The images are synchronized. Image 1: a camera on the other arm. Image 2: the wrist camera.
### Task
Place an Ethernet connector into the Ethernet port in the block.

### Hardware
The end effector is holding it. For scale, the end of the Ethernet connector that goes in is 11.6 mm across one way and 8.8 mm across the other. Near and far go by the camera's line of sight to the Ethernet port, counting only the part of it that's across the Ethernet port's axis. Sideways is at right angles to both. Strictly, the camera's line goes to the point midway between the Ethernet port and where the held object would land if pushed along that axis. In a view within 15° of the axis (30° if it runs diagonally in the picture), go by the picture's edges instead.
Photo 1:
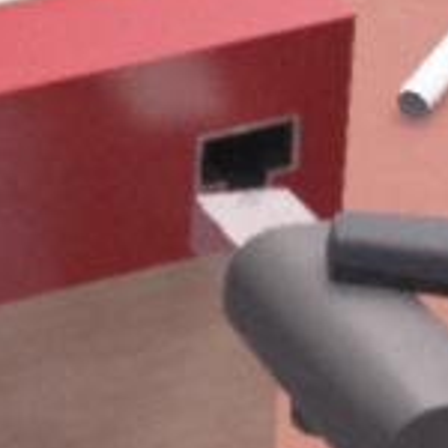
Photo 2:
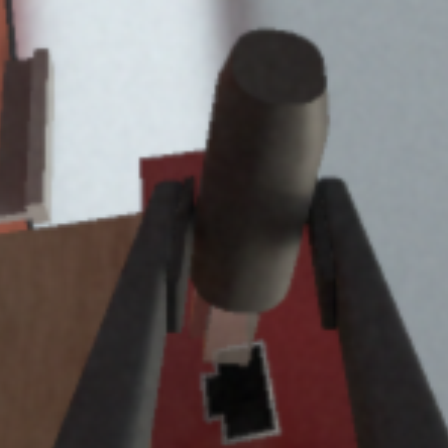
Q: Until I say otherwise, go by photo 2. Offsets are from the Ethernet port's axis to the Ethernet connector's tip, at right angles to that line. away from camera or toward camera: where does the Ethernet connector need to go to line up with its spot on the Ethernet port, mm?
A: toward camera, 5 mm
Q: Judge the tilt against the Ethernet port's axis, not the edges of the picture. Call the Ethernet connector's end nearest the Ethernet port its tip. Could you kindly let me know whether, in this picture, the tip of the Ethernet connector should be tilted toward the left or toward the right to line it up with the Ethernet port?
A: The tip should be tilted toward the right.
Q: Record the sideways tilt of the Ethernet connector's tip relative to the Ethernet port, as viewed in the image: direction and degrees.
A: Left, 9°
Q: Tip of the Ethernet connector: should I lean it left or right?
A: Right.
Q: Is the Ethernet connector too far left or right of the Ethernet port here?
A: left
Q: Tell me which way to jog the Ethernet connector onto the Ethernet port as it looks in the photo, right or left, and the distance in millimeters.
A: Right, 3 millimeters
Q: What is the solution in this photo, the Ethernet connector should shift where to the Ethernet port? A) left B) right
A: B
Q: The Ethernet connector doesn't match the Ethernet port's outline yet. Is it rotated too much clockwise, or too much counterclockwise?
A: It's rotated too much clockwise.
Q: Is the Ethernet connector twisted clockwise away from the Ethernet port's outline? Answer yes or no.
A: Yes
